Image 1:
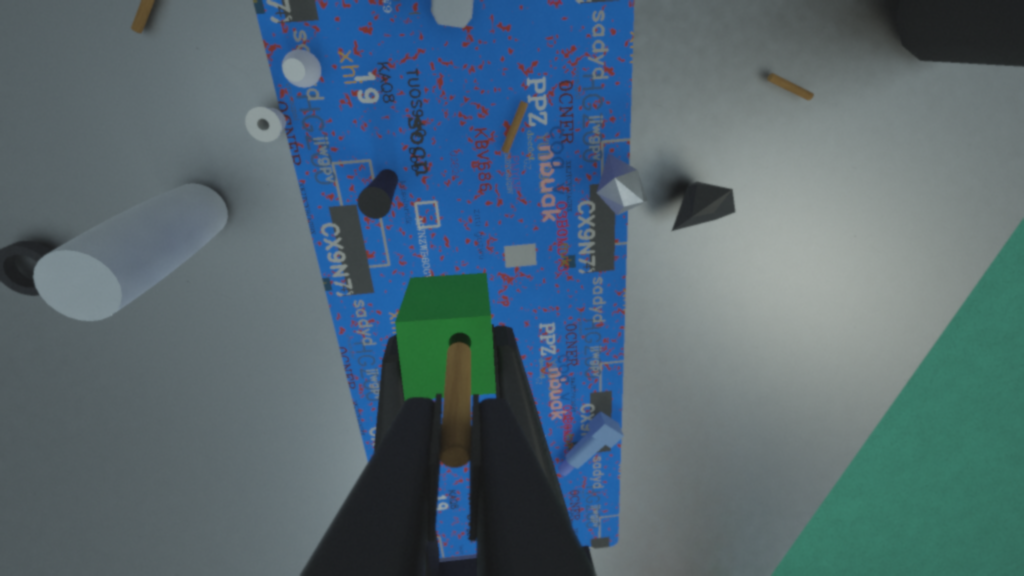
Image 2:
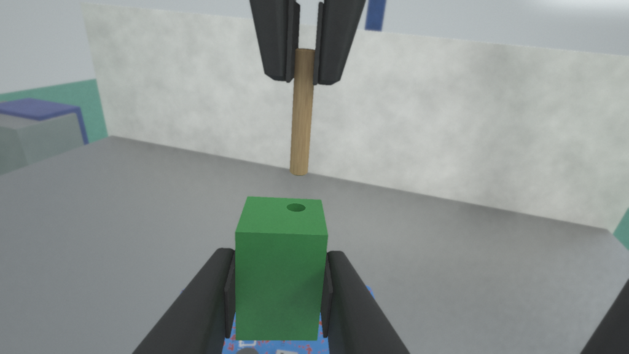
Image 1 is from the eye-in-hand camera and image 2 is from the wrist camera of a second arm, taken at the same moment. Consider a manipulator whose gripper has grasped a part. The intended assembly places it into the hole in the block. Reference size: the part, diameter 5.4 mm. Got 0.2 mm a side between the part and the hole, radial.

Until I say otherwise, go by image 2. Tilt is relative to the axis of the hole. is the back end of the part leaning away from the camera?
no
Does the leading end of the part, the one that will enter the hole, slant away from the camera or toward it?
away
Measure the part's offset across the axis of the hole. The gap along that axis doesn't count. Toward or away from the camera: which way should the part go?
Toward the camera
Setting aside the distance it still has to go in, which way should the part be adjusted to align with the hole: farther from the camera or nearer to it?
Nearer
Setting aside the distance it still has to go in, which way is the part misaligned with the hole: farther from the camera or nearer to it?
Farther
